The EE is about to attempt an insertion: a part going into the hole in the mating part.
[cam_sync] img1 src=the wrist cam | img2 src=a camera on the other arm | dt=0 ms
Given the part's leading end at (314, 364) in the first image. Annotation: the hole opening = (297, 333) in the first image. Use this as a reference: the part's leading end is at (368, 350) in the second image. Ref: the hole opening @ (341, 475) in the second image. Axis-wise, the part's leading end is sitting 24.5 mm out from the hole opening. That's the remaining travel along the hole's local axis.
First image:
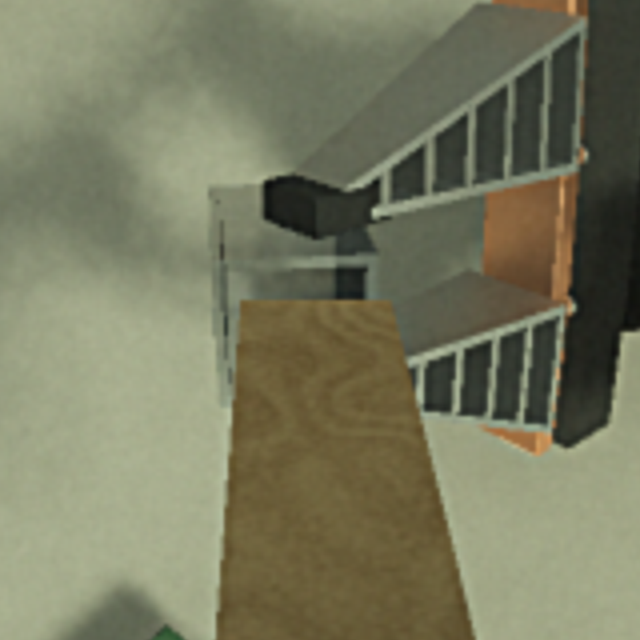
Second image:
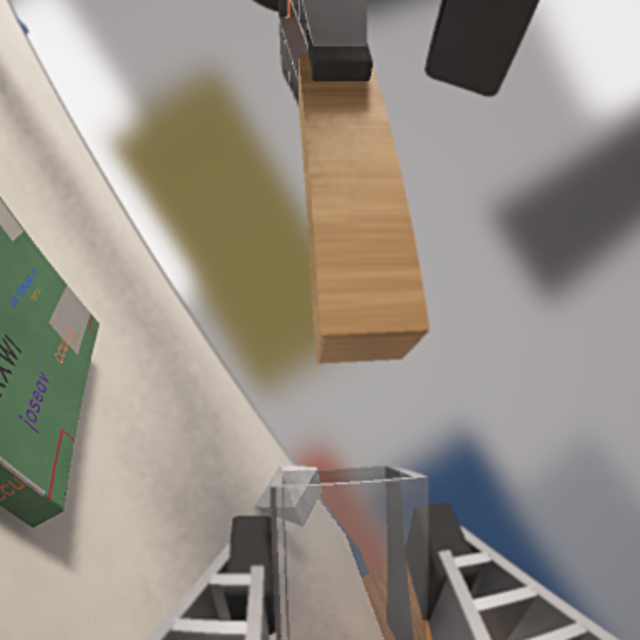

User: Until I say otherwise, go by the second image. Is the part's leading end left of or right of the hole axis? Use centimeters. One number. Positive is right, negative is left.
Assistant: 0.6
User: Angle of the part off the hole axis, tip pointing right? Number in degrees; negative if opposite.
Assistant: 1
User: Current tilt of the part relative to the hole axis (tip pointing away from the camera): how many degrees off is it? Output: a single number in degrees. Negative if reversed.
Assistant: -4
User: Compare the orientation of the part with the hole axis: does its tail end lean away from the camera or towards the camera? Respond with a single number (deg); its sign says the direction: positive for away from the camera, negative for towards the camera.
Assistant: 4
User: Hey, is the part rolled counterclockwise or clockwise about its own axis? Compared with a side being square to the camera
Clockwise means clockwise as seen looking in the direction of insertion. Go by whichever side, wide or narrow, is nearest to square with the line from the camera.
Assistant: Counterclockwise
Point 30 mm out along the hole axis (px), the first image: (318, 425)
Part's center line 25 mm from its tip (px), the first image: (321, 461)
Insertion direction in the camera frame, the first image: [-0.05, -0.34, 0.94]
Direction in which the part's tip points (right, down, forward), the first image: [0.03, -0.35, 0.94]
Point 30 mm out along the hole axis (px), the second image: (334, 324)
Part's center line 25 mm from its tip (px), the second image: (356, 241)
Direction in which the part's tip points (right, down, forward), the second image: [0.04, 0.95, -0.31]
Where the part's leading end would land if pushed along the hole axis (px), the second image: (374, 472)
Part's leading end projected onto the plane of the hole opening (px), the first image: (296, 296)
